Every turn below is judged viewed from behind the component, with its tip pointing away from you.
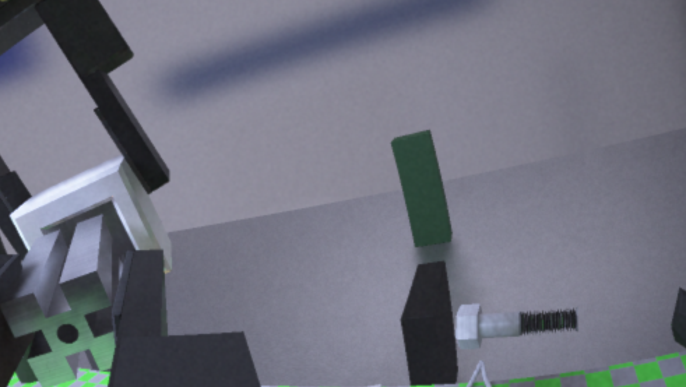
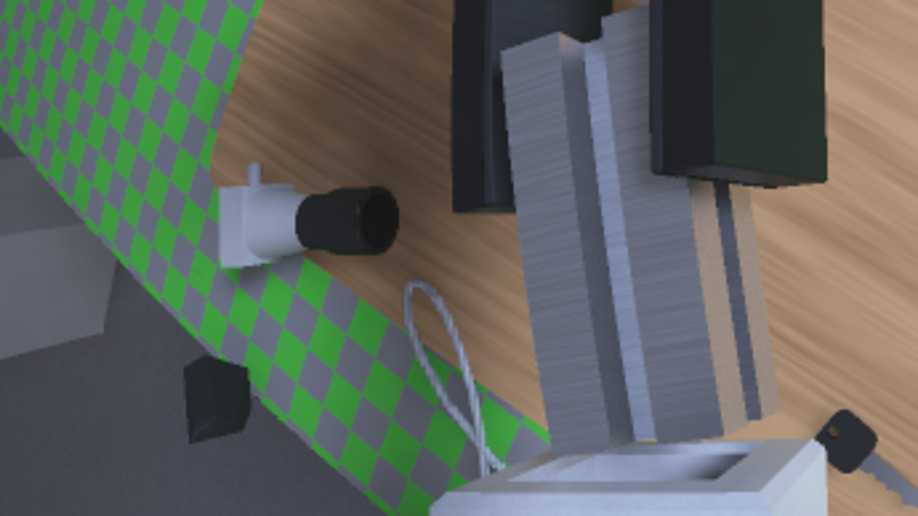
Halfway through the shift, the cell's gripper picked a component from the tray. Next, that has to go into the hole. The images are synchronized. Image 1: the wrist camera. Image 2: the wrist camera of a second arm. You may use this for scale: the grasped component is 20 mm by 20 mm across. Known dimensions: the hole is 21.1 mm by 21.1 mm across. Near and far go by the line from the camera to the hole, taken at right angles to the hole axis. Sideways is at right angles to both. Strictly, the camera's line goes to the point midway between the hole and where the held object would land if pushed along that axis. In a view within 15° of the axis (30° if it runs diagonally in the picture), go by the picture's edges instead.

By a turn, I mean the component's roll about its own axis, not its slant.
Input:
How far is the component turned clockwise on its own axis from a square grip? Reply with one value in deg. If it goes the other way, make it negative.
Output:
-16

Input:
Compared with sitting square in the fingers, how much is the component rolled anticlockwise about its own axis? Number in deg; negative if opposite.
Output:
+16
